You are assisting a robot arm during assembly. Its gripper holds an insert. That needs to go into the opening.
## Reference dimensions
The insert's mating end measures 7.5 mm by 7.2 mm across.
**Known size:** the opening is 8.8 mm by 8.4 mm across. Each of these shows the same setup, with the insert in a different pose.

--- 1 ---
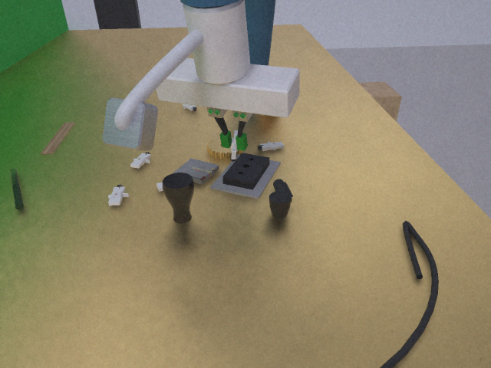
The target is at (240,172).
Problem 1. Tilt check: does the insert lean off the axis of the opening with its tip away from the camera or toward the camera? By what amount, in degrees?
Away, 3°

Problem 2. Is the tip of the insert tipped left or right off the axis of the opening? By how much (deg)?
Left, 7°

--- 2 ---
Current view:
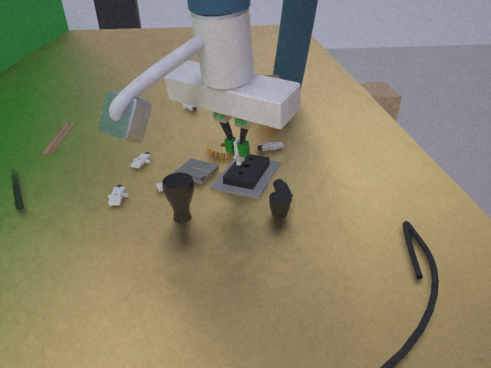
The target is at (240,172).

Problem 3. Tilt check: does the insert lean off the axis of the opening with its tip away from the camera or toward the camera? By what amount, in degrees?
Away, 4°

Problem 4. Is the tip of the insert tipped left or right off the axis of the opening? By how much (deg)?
Right, 6°

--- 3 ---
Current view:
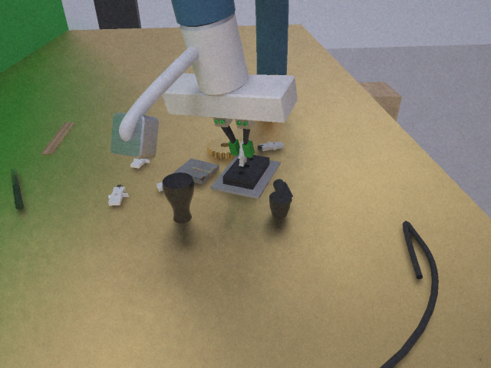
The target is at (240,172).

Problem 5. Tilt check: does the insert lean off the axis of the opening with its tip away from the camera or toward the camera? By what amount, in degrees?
Away, 1°

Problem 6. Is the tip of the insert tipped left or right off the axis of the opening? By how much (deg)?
Left, 3°

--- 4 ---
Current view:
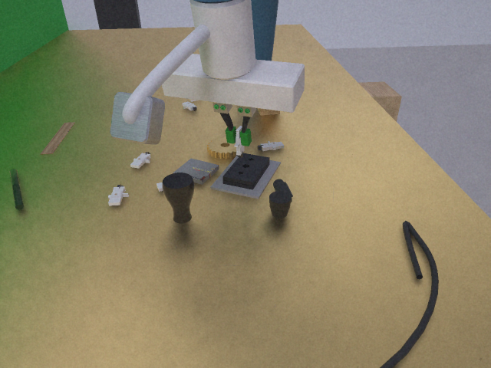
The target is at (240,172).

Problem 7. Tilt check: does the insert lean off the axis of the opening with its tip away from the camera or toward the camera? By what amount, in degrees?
0°

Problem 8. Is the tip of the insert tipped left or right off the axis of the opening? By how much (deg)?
0°
